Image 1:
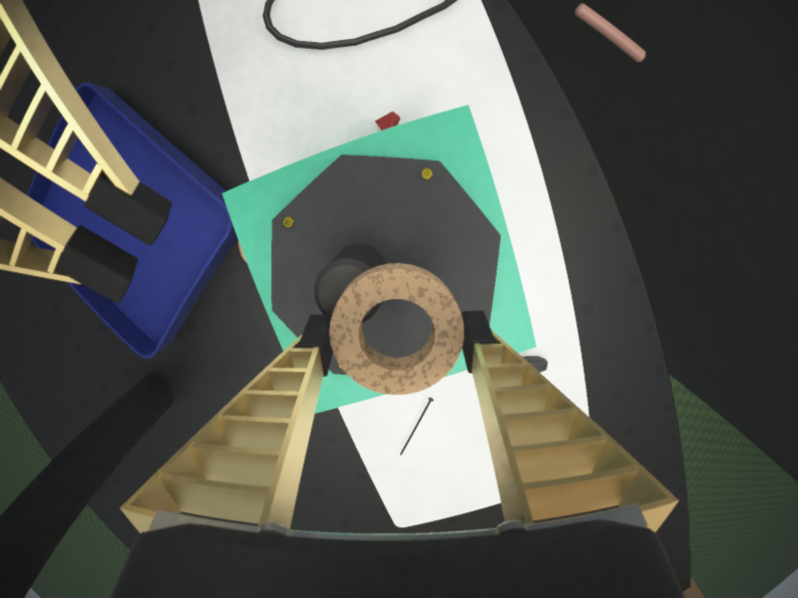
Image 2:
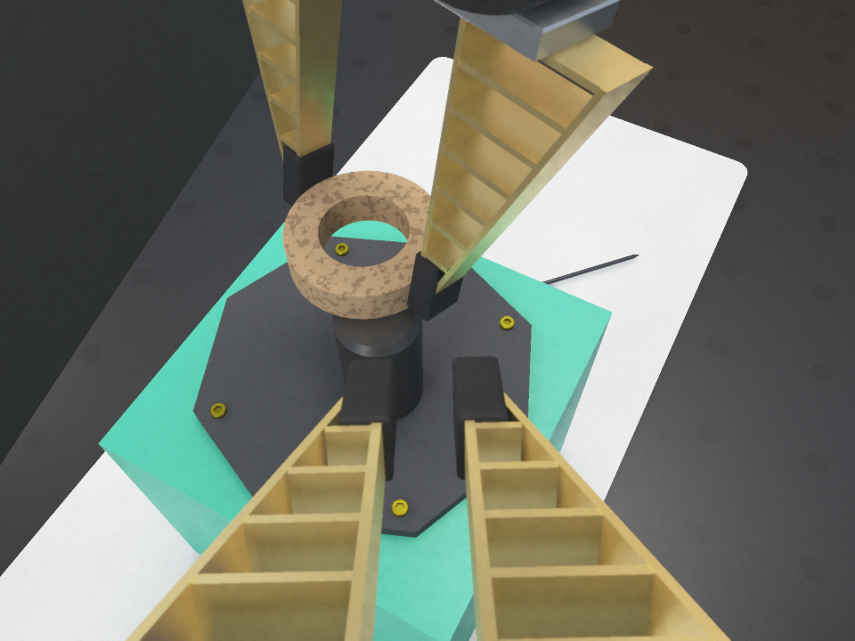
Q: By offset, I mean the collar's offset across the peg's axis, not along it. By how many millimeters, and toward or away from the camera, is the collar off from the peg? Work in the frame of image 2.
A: 20.4 mm away from the camera.
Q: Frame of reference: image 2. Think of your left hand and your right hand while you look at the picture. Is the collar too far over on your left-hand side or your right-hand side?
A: It's too far over on the left-hand side.
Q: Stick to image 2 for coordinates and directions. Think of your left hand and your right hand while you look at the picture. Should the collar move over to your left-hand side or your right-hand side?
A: It should move over to the right-hand side.
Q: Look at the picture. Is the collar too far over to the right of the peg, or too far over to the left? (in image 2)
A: left
